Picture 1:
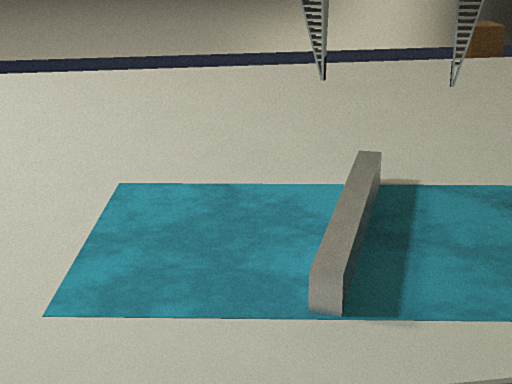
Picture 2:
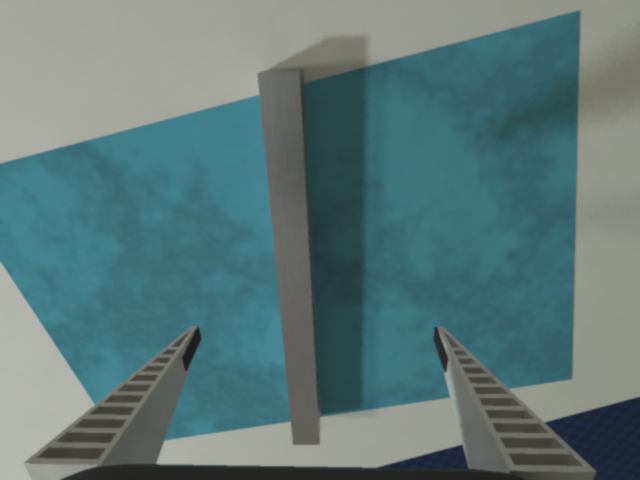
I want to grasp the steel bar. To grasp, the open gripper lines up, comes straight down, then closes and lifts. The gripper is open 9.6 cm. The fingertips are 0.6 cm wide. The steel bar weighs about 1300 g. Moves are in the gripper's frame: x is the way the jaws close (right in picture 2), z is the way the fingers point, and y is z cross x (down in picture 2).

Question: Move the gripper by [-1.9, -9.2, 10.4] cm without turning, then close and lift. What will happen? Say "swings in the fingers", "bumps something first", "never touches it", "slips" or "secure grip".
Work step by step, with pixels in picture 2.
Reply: Open fingertips: [198, 78] and [372, 74]
Their height above the table: 0.9 cm
Way in: clear.
The fingers overlap it by 2.0 cm from their tips.
Width at the pads: 2.0 cm
Once gripped, the pads press on it head-on.
Weight: about 1300 g
Center of mass: [297, 288], 13.4 cm horizontally from the middle of where it's gripped
That's more twist than the pads can resist.
Answer: swings in the fingers

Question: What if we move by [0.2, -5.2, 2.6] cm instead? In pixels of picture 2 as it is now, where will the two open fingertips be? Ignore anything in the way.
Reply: [204, 194] and [436, 191]

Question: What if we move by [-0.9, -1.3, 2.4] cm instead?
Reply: [192, 276] and [404, 275]
